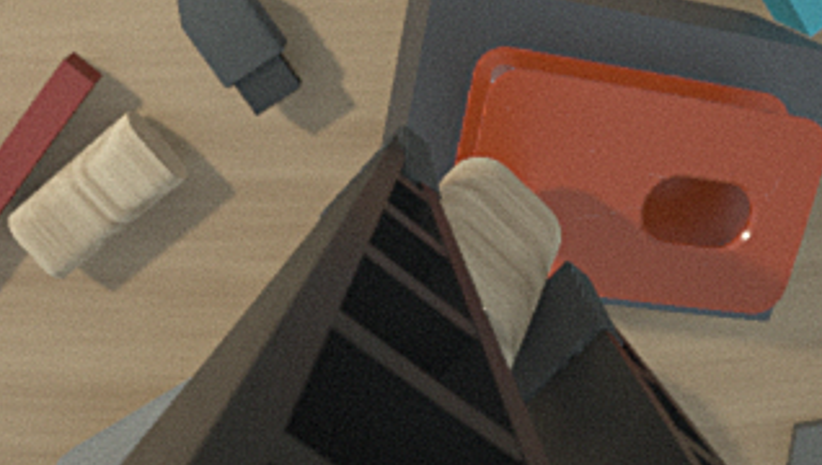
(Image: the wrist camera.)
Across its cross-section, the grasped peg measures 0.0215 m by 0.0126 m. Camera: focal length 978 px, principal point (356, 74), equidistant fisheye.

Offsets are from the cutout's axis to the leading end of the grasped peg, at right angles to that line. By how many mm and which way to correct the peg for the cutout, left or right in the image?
39 mm right
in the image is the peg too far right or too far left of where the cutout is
too far left
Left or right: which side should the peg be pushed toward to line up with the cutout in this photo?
right
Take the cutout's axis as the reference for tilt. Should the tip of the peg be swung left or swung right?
It should be swung left.
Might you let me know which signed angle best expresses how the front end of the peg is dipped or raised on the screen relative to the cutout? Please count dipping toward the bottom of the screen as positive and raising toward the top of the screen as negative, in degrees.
+3°
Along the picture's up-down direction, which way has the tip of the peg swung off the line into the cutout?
Downward
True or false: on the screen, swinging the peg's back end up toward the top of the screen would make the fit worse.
True
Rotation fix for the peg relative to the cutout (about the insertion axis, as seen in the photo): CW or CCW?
CCW
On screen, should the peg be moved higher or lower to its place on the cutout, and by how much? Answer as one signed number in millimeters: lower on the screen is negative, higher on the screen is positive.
-6 mm
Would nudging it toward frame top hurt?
Yes
